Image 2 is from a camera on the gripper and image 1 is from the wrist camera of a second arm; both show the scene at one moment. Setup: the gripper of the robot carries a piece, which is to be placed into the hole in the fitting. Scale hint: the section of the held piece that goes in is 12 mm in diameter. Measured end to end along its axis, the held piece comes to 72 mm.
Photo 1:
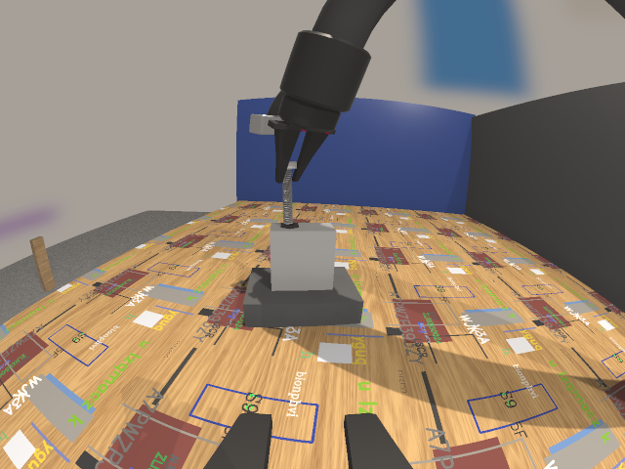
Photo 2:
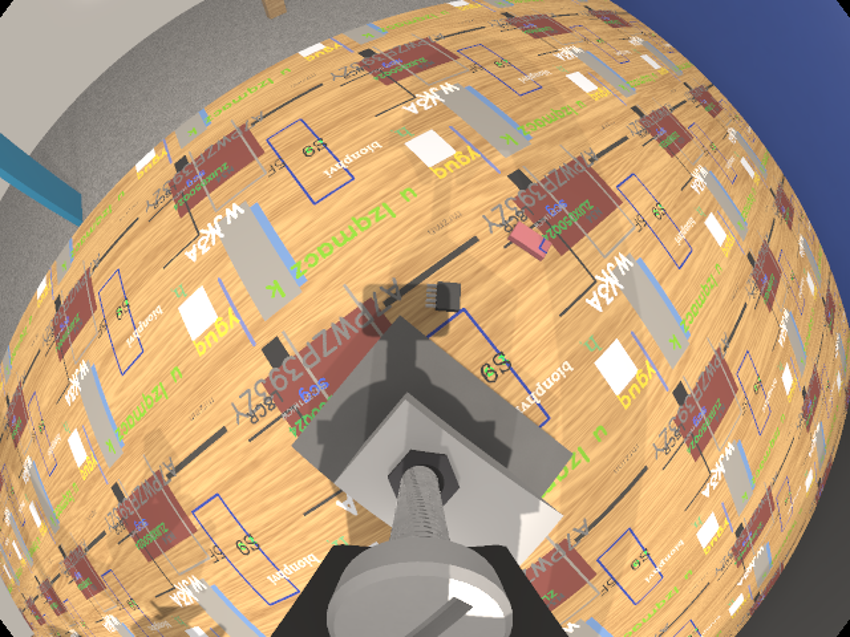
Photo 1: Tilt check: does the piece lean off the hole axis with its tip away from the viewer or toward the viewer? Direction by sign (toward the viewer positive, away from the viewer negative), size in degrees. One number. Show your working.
If it were straight, the piece would be seen about 76° from end-on
It's seen about 76° from end-on
Its tail end leans 76 - 76 = 0°
Final answer: 0
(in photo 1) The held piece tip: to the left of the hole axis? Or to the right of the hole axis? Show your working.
Tip at [288, 223], hole at [289, 224]
Gap along the axis ≈ 1.3 mm
Pushed straight in, it lands at [288, 224]
Its miss has a component of 1.5 px to the left
Scale that way ≈ 0.84 px/mm
Offset = 1.5 / 0.84 = 1.8 mm
Final answer: left
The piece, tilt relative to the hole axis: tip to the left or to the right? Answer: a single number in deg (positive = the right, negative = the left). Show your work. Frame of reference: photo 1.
Tip at [288, 223]
50 mm back along its center line: [287, 180]
If it were straight, that would be at [288, 180]
The difference has a component of 1.6 px to the left
At about 0.87 px/mm, that's 1.6 / 0.87 = 1.8 mm
Its tail end leans asin(1.8 / 50) = 2° that way, so its tip points to the right
Final answer: 2
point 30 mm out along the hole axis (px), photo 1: [289, 199]
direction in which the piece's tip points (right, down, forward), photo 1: [0.01, 0.96, 0.29]
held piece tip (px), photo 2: [419, 482]
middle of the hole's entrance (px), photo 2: [424, 483]
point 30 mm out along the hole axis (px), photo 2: [429, 519]
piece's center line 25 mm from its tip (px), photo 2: [419, 509]
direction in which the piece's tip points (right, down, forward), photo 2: [-0.02, 0.21, 0.98]
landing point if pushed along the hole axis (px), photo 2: [419, 480]
